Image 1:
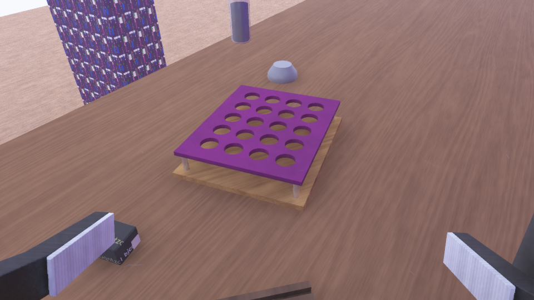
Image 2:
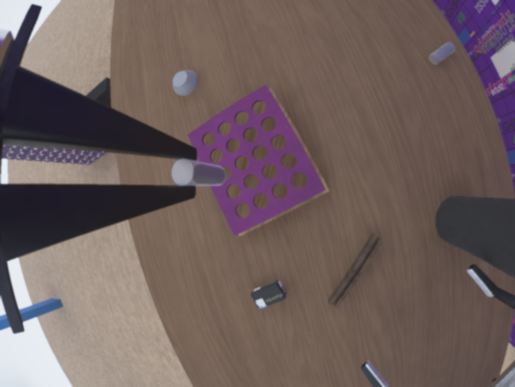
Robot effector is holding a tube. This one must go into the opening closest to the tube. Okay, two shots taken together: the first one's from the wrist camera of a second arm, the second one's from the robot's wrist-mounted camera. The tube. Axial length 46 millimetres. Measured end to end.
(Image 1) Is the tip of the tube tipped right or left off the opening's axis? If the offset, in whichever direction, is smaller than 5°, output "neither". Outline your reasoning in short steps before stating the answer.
Tip at (241, 40)
20 mm back along its center line: (239, 13)
If it were straight, that would be at (239, 13)
The difference has a component of 0.0 px left
At about 1.41 px/mm, that's 0.0 / 1.41 = 0.0 mm
Its rear end leans asin(0.0 / 20) = 0° that way
=> neither
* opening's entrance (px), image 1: (244, 134)
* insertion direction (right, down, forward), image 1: [0.02, 0.81, 0.59]
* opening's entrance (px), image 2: (251, 181)
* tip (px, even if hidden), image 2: (218, 175)
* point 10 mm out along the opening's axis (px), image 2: (248, 181)
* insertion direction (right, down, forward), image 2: [0.27, -0.02, 0.96]
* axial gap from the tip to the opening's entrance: 82.5 mm
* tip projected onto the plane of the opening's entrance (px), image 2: (251, 179)
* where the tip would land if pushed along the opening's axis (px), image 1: (247, 133)
